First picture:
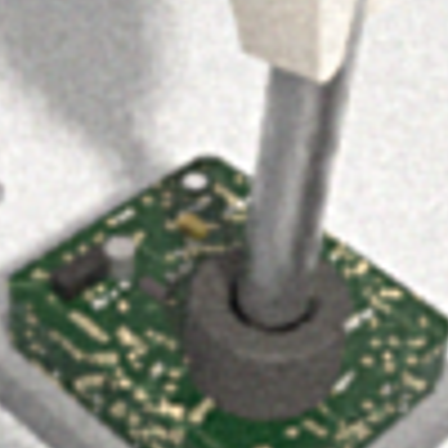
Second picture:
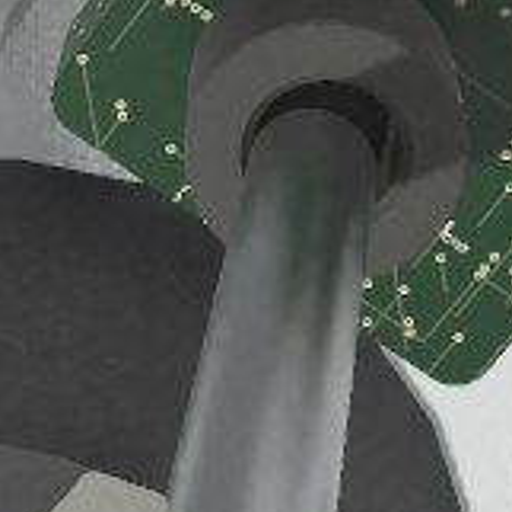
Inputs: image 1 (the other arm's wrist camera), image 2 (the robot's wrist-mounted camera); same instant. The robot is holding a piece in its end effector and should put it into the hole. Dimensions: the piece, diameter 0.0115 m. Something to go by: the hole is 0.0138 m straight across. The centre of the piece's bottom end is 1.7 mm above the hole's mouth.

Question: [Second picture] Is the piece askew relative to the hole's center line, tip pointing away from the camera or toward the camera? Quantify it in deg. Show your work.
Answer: If it were straight, the piece would be seen about 25° from end-on
It's seen about 27° from end-on
Its back end leans 27 - 25 = 2° away from the camera, so its tip points toward the camera
=> Toward, 2°
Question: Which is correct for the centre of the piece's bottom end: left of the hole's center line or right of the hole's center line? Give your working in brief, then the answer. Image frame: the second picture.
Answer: Tip at [312, 167], hole at [326, 155]
Gap along the axis ≈ 1.7 mm
Pushed straight in, it lands at [312, 158]
Its miss has a component of 14.5 px left
Scale that way ≈ 11.01 px/mm
Offset = 14.5 / 11.01 = 1.3 mm
=> Left
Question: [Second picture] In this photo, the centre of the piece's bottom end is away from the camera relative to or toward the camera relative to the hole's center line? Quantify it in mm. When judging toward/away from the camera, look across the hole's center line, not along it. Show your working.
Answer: The second picture: tip at [312, 167], hole at [326, 155]
The first picture: tip at [272, 295], hole at [270, 297]
Let g be the gap along the axis, d the offset away from the second picture's camera, and s the offset to the right in the second picture
s ≈ -1.3 mm
In the second picture it looks 0.9 mm out along the axis: 0.43 g + 0.9 d + 0.01 s = 0.9
In the first picture it looks 0.3 mm out along the axis: 0.69 g + 0.03 d + 0.72 s = 0.3
Solving: g = 1.8 mm, d = 0.2 mm
=> Away, 0.2 mm
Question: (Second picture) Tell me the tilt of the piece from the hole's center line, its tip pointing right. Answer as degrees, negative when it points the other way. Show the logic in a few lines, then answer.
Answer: Tip at [312, 167]
30 mm back along its center line: [279, 348]
If it were straight, that would be at [321, 341]
The difference has a component of 43.0 px left
At about 13.09 px/mm, that's 43.0 / 13.09 = 3.3 mm
Its back end leans asin(3.3 / 30) = 6° that way, so its tip points right
=> 6
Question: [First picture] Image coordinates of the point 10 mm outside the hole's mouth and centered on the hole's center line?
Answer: [276, 253]
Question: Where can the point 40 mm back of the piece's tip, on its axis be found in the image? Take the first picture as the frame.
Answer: [302, 122]
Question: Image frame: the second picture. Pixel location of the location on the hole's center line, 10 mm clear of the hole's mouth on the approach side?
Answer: [330, 206]
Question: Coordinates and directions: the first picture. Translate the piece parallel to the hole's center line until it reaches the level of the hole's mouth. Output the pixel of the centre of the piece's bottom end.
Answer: [271, 303]
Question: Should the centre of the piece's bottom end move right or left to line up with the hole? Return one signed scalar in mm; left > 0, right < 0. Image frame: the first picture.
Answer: 0.3
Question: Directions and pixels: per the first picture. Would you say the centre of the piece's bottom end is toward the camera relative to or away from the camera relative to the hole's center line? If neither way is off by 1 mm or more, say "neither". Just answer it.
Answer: Toward
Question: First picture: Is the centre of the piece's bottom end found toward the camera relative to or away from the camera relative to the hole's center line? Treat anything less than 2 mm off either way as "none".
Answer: none
